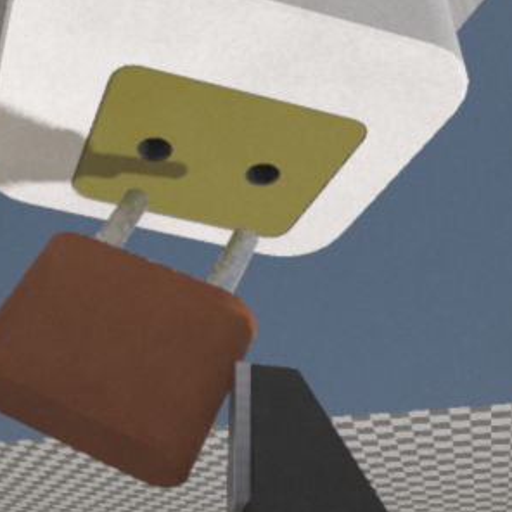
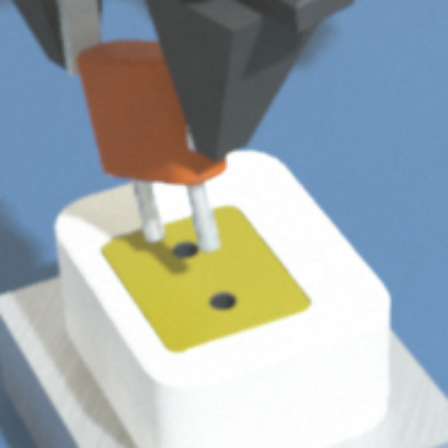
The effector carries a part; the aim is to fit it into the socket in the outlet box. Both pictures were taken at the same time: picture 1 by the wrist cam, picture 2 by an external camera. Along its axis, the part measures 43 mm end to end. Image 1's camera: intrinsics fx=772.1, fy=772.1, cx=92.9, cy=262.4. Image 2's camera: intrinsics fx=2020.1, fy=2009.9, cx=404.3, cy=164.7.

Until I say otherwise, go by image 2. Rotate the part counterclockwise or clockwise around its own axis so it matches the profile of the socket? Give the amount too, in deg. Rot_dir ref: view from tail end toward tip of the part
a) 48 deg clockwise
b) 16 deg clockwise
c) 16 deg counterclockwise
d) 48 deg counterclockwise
b

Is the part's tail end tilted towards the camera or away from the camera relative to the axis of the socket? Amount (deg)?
away, 22 deg

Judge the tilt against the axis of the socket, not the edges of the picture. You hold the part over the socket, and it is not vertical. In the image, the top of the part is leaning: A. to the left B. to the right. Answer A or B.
A
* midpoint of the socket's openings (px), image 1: [209, 162]
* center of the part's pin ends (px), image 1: [191, 215]
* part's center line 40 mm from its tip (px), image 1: [75, 410]
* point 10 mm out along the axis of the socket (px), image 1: [209, 210]
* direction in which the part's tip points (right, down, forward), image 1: [0.46, -0.69, 0.56]
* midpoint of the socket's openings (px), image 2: [204, 275]
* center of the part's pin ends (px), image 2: [182, 244]
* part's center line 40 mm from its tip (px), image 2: [139, 62]
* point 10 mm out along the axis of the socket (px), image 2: [202, 238]
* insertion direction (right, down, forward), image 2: [-0.02, 0.80, 0.61]
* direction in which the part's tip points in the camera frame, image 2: [0.19, 0.94, 0.28]
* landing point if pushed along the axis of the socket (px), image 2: [184, 276]
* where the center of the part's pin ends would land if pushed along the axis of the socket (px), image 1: [192, 174]
